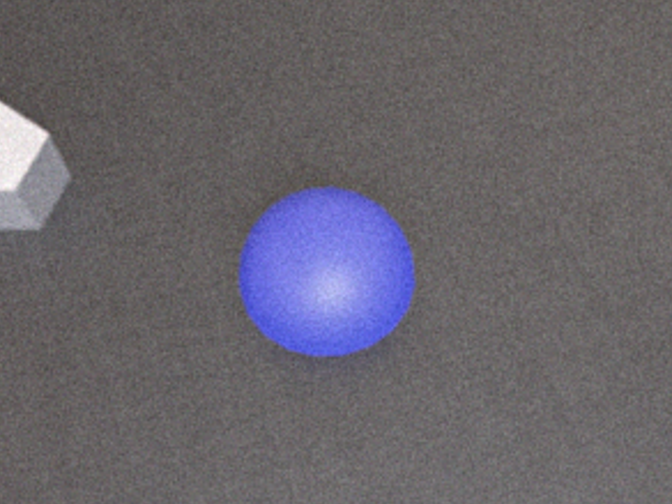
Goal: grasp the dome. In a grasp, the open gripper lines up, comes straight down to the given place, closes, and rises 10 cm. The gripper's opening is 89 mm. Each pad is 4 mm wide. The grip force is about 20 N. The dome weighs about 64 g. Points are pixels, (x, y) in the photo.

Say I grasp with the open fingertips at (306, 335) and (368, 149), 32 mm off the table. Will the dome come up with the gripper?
No
